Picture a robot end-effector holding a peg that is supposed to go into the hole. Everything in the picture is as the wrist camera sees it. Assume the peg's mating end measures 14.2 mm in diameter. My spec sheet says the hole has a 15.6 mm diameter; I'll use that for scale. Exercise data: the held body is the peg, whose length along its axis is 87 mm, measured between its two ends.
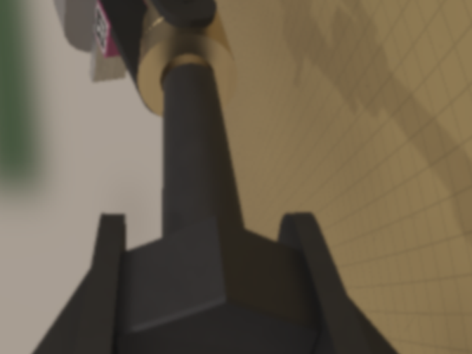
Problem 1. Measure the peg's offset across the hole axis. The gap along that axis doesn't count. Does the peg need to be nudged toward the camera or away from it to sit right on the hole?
Away from it
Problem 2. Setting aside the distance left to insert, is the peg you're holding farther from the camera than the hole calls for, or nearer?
Nearer
